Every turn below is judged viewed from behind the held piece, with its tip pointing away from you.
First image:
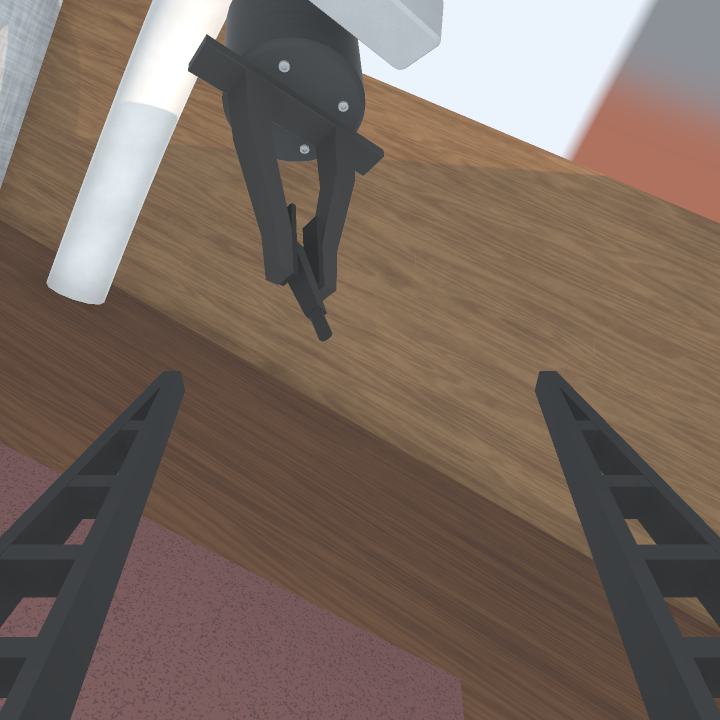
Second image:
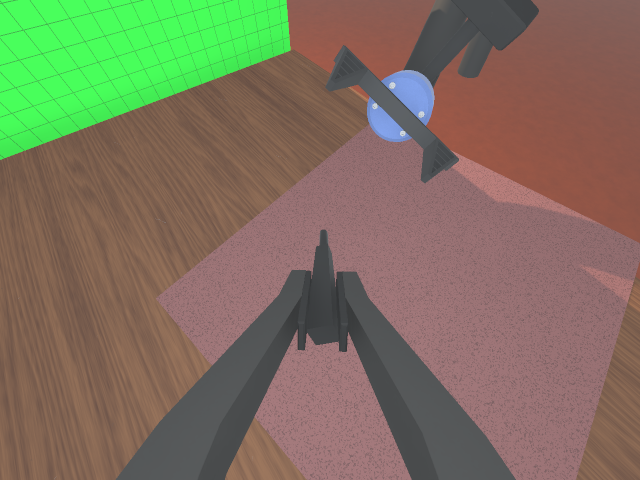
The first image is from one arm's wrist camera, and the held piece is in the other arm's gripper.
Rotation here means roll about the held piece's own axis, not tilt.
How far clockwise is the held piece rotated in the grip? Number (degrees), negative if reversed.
-19

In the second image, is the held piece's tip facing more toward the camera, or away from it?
away

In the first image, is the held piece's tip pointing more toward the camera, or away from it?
toward
